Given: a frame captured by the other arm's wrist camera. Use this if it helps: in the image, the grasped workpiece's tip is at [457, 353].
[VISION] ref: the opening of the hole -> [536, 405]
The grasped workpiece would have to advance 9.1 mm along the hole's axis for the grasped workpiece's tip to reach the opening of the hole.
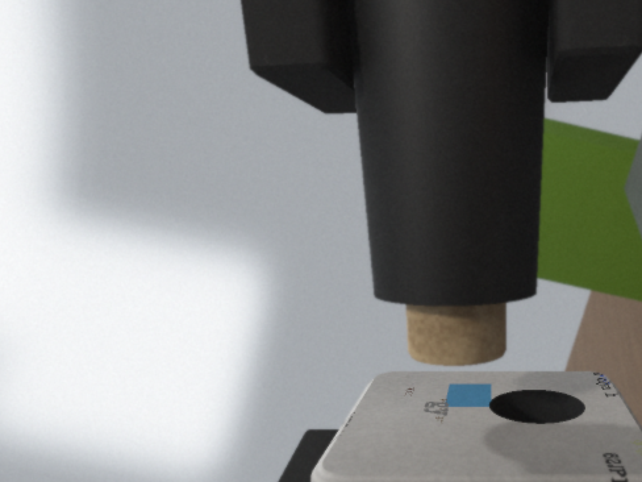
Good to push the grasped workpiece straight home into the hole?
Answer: Not yet. Shift the grasped workpiece 10.6 mm right and 5.6 mm to the far side. Then slide it straight in.
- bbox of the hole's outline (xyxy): [489, 389, 585, 423]
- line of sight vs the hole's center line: 69 degrees
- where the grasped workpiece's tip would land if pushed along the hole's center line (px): [458, 420]
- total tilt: 1 degree
